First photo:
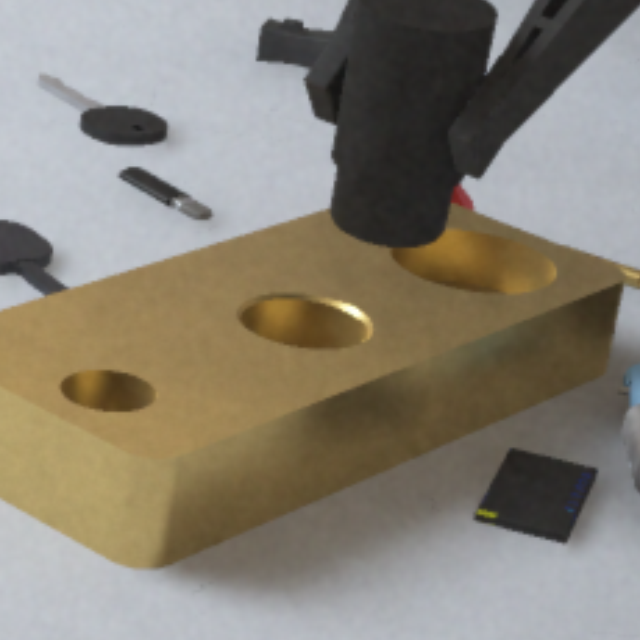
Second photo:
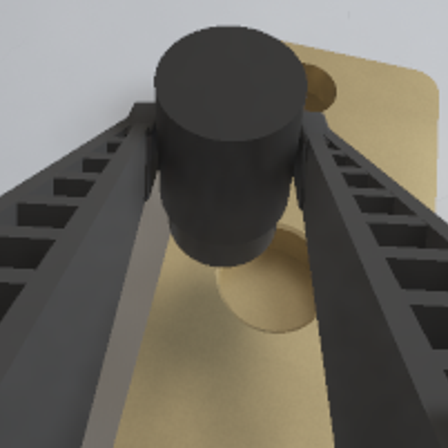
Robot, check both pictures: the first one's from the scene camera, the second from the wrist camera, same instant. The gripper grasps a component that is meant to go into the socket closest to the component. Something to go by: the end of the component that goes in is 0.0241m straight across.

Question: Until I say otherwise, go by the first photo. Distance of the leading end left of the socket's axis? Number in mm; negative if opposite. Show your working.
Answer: Leading end at (386, 222), socket at (305, 320)
Gap along the axis ≈ 27.1 mm
Pushed straight in, it lands at (367, 342)
Its miss has a component of 65.1 px right
Scale that way ≈ 4.73 px/mm
Offset = 65.1 / 4.73 = 13.8 mm
Answer: -13.8
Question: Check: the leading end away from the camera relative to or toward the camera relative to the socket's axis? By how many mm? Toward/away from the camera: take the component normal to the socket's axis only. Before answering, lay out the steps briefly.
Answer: The first photo: leading end at (386, 222), socket at (305, 320)
The second photo: leading end at (222, 220), socket at (273, 275)
Let g be the gap along the axis, d the offset away from the first photo's camera, and s the offset to the right in the first photo
s ≈ 13.8 mm
In the first photo it looks 22.2 mm out along the axis: 0.92 g + 0.39 d - 0.01 s = 22.2
In the second photo it looks 7.1 mm out along the axis: 0.42 g - 0.64 d - 0.64 s = 7.1
Solving: g = 27.3 mm, d = -7.0 mm
Answer: 7.0 mm toward
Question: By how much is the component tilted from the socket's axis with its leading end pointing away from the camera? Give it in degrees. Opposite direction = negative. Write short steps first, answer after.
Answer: If it were straight, the component would be seen about 70° from end-on
It's seen about 65° from end-on
Its top leans 70 - 65 = 5° toward the camera, so its leading end points away from the camera
Answer: 5
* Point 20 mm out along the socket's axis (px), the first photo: (317, 233)
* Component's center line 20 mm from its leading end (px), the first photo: (403, 133)
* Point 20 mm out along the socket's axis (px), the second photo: (286, 239)
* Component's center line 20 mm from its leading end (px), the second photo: (225, 168)
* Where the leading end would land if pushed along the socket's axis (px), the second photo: (213, 271)
